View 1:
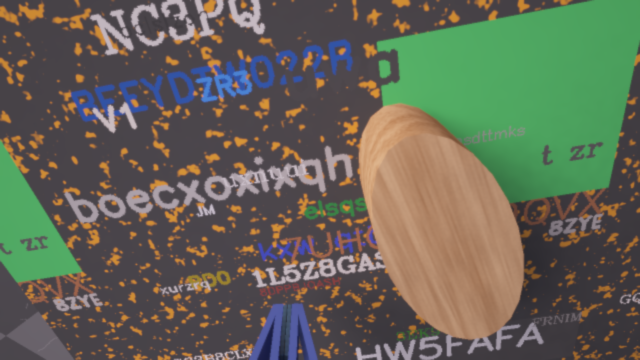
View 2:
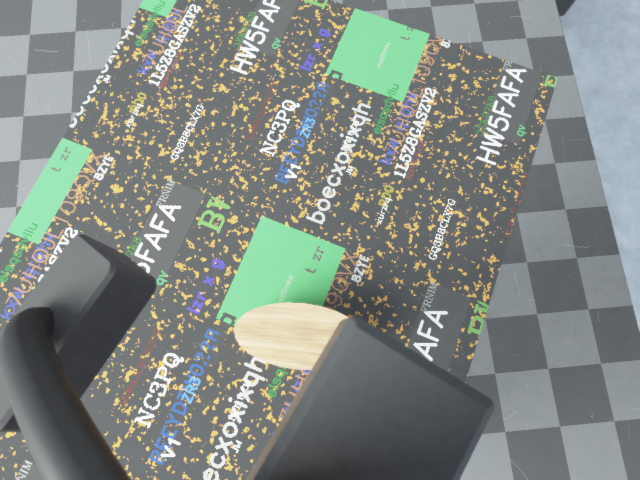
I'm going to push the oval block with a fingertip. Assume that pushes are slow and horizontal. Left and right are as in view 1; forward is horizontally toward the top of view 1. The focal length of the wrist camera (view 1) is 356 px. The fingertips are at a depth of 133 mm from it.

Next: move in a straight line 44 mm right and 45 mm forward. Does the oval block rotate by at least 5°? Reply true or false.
true

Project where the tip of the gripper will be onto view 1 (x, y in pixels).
(420, 210)

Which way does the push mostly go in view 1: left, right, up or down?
right

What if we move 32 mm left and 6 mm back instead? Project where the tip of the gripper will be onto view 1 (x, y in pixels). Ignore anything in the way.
(205, 326)

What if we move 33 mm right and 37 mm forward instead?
(384, 230)
